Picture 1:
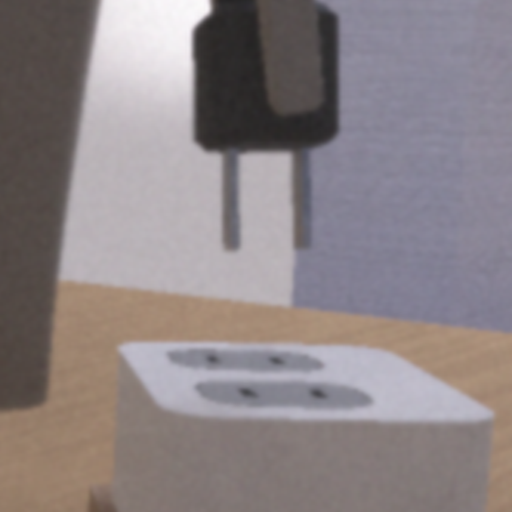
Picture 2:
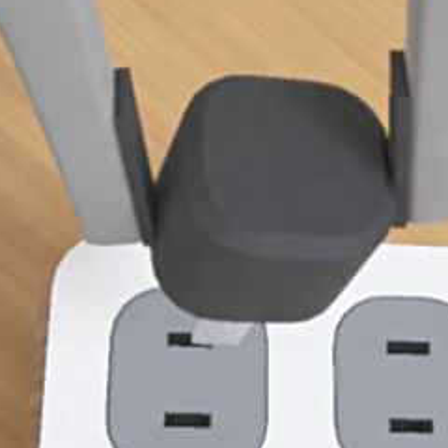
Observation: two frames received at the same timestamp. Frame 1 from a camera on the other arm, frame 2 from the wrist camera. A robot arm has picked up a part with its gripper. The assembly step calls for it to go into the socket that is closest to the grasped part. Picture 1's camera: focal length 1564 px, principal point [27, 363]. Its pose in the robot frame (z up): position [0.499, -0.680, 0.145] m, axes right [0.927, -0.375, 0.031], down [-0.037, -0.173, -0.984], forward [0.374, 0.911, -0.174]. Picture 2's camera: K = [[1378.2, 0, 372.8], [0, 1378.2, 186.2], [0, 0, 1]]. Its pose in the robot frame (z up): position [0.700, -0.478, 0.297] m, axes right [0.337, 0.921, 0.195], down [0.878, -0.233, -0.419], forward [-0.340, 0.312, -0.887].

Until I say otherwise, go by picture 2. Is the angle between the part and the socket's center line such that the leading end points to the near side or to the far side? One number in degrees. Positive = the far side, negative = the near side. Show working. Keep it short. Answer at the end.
Leading end at [212, 296]
30 mm back along its center line: [269, 201]
If it were straight, that would be at [235, 208]
The difference has a component of 16.5 px to the far side
At about 7.61 px/mm, that's 16.5 / 7.61 = 2.2 mm
Its top leans asin(2.2 / 30) = 4° that way, so its leading end points to the near side
Answer: -4
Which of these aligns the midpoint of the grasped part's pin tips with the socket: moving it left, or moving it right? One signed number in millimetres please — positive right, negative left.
-0.2
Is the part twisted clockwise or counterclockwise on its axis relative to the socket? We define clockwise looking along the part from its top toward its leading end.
counterclockwise
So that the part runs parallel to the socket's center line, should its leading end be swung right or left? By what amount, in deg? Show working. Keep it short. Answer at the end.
Leading end at [212, 296]
30 mm back along its center line: [269, 201]
If it were straight, that would be at [235, 208]
The difference has a component of 30.9 px right
At about 8.42 px/mm, that's 30.9 / 8.42 = 3.7 mm
Its top leans asin(3.7 / 30) = 7° that way, so its leading end points left
Answer: 7° right
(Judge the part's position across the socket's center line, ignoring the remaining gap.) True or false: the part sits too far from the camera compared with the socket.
True
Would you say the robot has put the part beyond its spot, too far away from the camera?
Yes
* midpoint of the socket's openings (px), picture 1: [283, 393]
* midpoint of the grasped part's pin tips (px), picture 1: [267, 250]
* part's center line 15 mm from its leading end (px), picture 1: [265, 164]
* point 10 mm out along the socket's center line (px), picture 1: [286, 338]
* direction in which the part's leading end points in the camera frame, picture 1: [0.02, 1.00, 0.04]
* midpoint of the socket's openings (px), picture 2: [188, 379]
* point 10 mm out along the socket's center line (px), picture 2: [194, 359]
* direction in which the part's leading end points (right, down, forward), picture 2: [-0.32, 0.45, 0.83]
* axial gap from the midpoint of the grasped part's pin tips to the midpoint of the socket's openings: 25.3 mm
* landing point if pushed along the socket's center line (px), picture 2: [197, 353]
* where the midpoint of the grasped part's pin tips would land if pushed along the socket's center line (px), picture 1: [258, 392]
